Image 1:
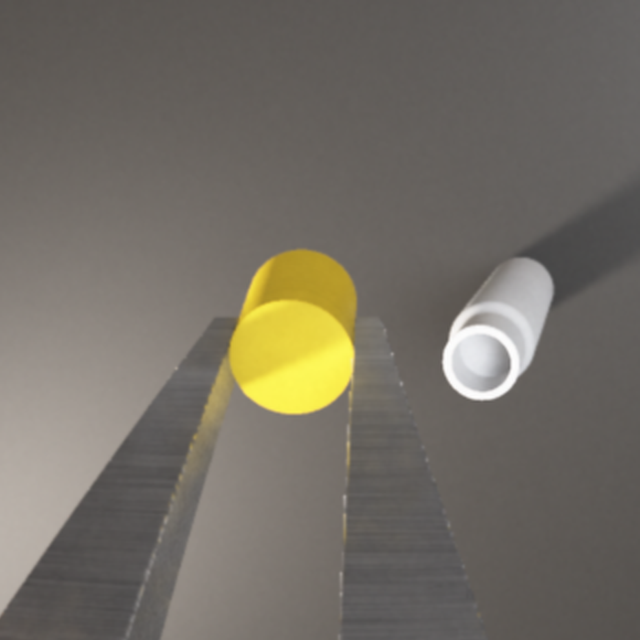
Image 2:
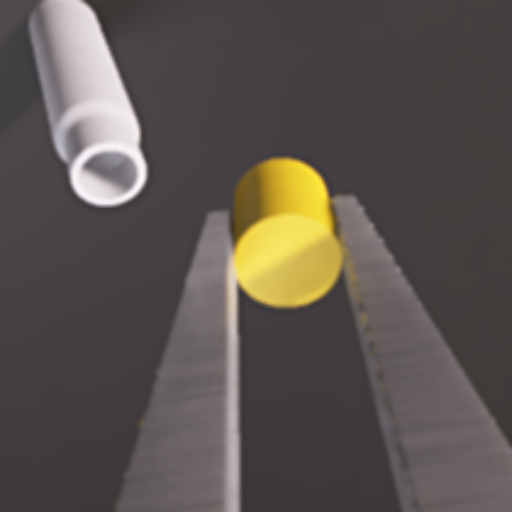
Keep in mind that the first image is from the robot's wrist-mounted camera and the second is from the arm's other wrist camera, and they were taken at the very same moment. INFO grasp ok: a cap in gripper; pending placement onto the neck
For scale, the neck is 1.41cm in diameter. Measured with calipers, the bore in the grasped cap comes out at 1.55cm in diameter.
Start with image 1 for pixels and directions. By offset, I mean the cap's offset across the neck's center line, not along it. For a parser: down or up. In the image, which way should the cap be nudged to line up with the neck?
down
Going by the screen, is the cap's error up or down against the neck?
The error is up on the screen.
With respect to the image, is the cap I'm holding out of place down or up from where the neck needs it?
up
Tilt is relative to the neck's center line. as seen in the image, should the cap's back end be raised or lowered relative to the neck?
it should be raised.
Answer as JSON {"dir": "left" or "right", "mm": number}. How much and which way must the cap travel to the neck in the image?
{"dir": "right", "mm": 32}
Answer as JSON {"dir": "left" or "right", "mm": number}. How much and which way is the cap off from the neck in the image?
{"dir": "left", "mm": 32}
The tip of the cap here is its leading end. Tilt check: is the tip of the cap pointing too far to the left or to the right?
left
